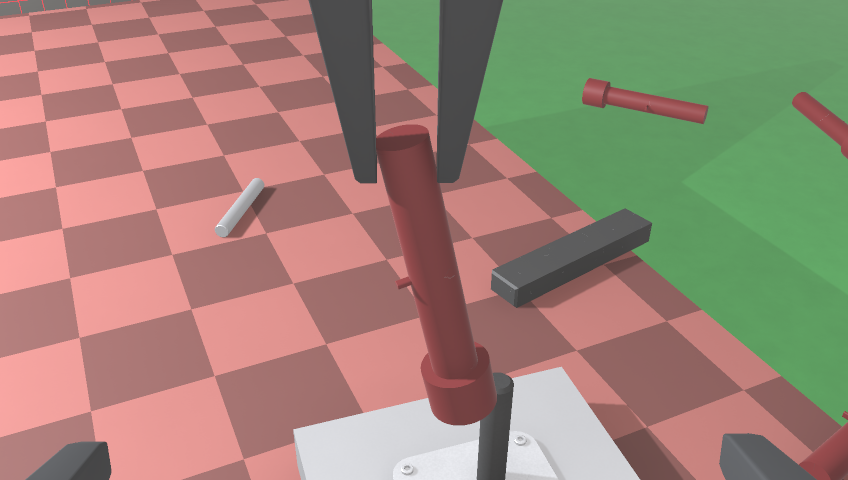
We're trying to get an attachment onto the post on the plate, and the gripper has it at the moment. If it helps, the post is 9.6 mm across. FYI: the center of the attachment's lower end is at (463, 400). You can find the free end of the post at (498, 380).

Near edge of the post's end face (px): (498, 388)
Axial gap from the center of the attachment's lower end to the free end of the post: 7 mm
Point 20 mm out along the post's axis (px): (502, 330)

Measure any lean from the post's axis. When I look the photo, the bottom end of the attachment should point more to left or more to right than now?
left
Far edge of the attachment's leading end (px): (465, 377)
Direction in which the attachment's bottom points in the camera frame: [0.20, 0.82, 0.54]

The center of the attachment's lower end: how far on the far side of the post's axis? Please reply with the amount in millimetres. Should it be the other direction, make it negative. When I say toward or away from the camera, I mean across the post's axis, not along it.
-16
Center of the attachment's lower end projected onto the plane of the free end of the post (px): (463, 417)
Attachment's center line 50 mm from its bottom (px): (430, 260)
